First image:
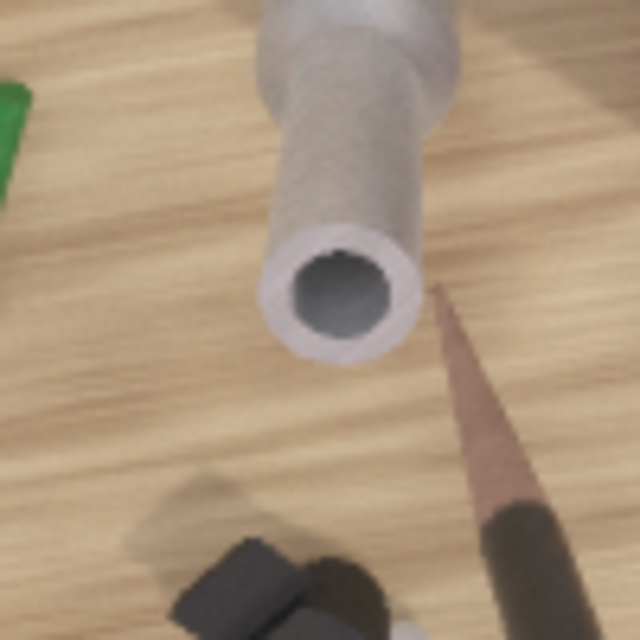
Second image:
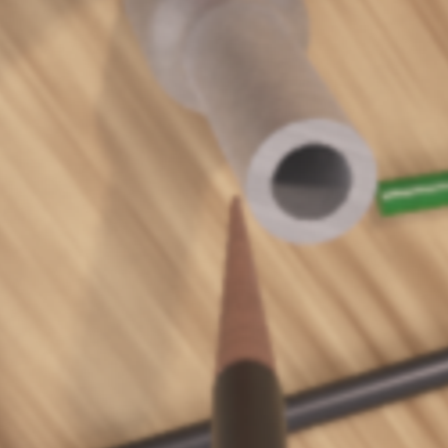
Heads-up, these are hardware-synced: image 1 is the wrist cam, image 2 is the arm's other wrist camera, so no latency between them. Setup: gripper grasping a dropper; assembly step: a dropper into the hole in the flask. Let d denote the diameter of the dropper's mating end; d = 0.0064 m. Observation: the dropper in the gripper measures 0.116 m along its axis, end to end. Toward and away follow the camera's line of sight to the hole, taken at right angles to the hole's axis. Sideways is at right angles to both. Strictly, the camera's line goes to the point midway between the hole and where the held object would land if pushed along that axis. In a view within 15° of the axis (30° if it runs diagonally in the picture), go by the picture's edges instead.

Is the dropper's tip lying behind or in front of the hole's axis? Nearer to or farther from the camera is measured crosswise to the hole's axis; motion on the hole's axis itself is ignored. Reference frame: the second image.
In front

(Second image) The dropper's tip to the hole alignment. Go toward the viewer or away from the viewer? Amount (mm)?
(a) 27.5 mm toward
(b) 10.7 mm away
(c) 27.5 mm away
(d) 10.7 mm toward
b

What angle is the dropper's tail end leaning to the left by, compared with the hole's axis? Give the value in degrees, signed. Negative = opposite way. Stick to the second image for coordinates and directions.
7

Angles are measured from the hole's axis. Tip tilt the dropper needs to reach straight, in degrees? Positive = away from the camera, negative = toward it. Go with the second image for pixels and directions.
-8°
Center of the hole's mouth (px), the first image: (340, 295)
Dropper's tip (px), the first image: (436, 288)
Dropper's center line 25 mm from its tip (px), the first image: (472, 395)
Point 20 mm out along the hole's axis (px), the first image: (333, 395)
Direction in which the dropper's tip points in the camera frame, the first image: [-0.19, -0.30, 0.94]
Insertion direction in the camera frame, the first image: [-0.06, -0.42, 0.91]
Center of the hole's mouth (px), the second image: (311, 182)
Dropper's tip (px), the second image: (235, 200)
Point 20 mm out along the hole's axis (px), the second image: (349, 247)
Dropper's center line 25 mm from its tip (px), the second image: (240, 281)
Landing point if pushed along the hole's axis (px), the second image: (212, 149)
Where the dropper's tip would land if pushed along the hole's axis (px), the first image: (435, 213)

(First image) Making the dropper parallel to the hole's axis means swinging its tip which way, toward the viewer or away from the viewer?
Toward

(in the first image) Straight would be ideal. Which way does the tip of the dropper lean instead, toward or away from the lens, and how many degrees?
Away from the lens, 8°
